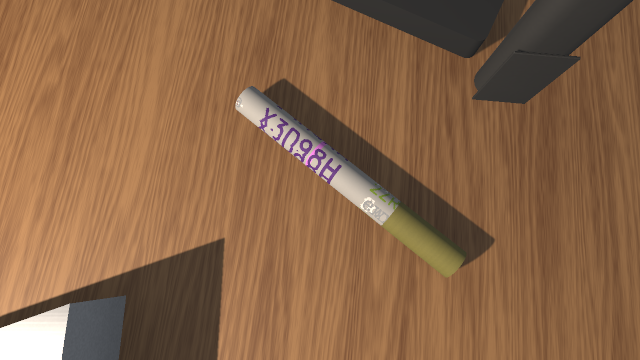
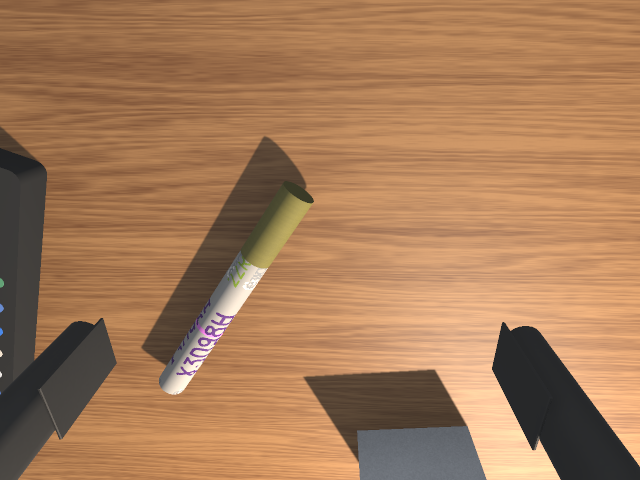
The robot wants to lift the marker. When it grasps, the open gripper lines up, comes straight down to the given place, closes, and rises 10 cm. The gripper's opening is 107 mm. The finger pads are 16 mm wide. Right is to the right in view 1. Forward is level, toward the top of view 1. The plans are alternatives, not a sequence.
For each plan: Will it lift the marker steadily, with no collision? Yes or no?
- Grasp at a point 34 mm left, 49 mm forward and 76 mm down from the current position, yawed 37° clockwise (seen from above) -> No
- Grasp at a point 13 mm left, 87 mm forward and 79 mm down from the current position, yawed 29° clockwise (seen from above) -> No
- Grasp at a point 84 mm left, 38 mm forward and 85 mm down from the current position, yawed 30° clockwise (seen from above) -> Yes
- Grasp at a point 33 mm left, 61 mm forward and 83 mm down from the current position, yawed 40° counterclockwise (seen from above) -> No
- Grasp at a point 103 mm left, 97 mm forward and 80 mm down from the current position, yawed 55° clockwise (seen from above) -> No
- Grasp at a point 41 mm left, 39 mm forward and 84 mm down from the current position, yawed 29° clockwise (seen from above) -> Yes
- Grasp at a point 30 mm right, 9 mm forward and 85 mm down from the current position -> No
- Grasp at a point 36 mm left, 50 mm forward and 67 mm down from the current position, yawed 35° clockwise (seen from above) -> No
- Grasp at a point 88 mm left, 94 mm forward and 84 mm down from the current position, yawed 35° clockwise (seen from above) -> Yes
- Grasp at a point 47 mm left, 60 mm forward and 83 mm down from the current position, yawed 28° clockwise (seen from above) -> Yes
